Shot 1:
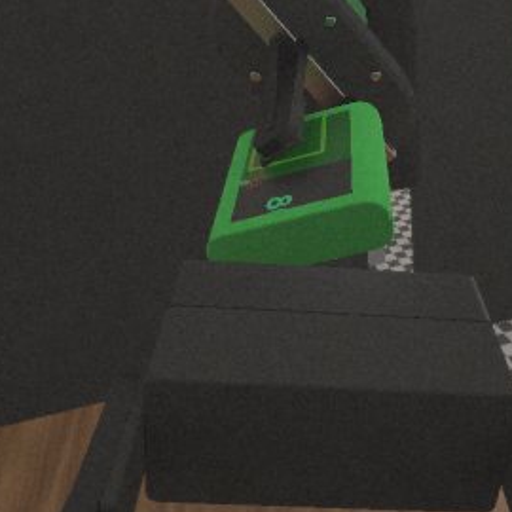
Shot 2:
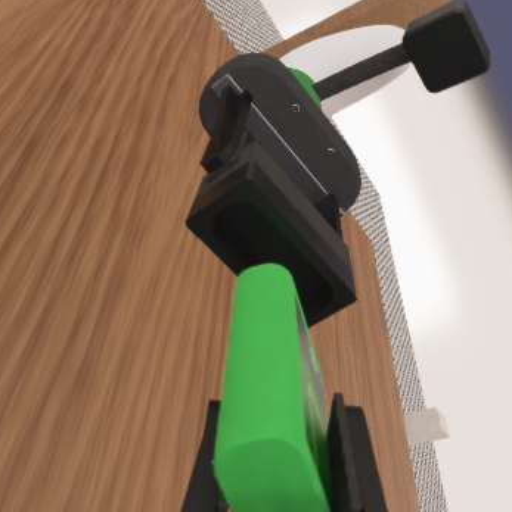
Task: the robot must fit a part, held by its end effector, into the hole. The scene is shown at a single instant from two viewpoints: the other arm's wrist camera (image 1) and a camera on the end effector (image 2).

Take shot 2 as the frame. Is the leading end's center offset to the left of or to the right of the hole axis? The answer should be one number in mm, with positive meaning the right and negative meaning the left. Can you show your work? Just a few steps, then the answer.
Leading end at (281,336), hole at (274,262)
Gap along the axis ≈ 31.7 mm
Pushed straight in, it lands at (283,274)
Its miss has a component of 9.9 px to the right
Scale that way ≈ 2.57 px/mm
Offset = 9.9 / 2.57 = 3.9 mm
Answer: 3.9
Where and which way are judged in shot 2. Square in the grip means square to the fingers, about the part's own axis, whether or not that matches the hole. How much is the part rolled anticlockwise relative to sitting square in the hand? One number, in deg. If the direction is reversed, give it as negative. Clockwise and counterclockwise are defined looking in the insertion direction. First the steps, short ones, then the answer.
Across its leading end, its midline runs from (256,342) to (306,329)
Square in the fingers, that would run from (255,334) to (307,337)
So it's rolled about 21° anticlockwise
Answer: 21
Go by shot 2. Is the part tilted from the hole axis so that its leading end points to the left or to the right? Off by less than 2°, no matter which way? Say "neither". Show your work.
Leading end at (281,336)
50 mm back along its center line: (285,485)
If it were straight, that would be at (274,499)
The difference has a component of 10.0 px to the right
At about 4.31 px/mm, that's 10.0 / 4.31 = 2.3 mm
Its tail end leans asin(2.3 / 50) = 3° that way, so its leading end points to the left
Answer: Left
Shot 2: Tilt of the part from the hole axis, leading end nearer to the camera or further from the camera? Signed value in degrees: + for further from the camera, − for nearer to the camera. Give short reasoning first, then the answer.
Leading end at (281,336)
50 mm back along its center line: (285,485)
If it were straight, that would be at (274,499)
The difference has a component of 13.0 px nearer to the camera
At about 2.61 px/mm, that's 13.0 / 2.61 = 5.0 mm
Its tail end leans asin(5.0 / 50) = 6° that way, so its leading end points further from the camera
Answer: 6
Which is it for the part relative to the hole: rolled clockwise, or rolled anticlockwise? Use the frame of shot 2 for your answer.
Clockwise
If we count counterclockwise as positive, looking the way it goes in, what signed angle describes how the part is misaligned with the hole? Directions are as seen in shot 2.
-23°
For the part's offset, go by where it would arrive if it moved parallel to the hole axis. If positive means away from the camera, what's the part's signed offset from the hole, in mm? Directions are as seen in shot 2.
+5.3 mm
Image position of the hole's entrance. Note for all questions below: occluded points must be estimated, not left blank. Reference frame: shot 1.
(324,321)
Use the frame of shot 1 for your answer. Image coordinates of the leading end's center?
(299,243)
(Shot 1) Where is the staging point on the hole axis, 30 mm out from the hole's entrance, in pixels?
(321,246)
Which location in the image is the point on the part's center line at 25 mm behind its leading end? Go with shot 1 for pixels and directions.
(303,191)
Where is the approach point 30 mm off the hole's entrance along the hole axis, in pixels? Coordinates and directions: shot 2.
(270,319)
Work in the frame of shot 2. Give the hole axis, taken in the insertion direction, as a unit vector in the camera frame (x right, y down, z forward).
[0.00, -0.42, 0.91]
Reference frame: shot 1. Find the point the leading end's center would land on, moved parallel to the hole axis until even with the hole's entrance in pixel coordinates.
(297,321)
